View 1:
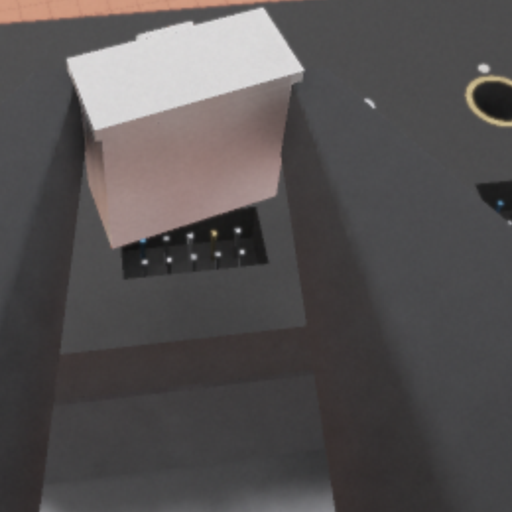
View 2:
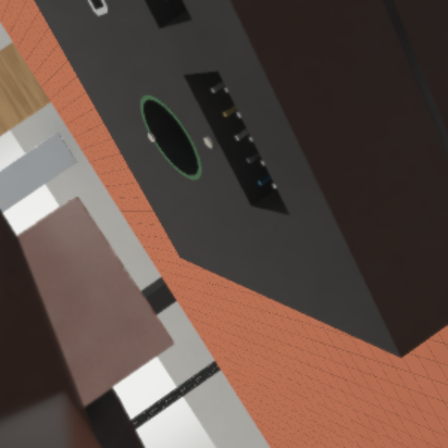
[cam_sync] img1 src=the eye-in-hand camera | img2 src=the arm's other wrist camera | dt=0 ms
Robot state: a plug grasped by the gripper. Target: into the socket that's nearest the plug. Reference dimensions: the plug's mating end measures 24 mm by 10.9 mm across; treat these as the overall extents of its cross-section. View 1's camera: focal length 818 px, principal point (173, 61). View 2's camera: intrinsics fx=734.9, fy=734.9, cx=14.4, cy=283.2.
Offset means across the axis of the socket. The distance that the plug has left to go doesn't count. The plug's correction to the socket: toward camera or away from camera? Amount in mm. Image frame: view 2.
Away from camera, 6.0 mm.
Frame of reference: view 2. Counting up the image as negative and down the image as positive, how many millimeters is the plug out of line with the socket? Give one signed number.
+5.4 mm
